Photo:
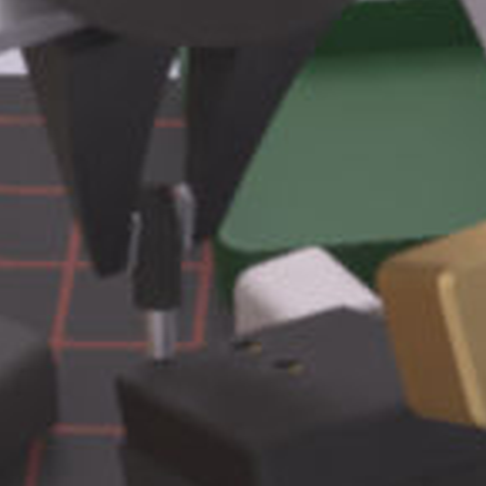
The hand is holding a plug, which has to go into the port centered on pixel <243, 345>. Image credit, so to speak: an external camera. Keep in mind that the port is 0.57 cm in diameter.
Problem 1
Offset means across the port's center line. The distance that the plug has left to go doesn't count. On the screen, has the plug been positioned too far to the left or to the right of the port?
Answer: It has been positioned too far to the left.
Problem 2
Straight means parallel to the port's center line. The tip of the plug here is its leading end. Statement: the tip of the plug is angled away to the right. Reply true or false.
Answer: false
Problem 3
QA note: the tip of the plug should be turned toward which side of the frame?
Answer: Right
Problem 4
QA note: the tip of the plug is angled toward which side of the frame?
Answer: Left
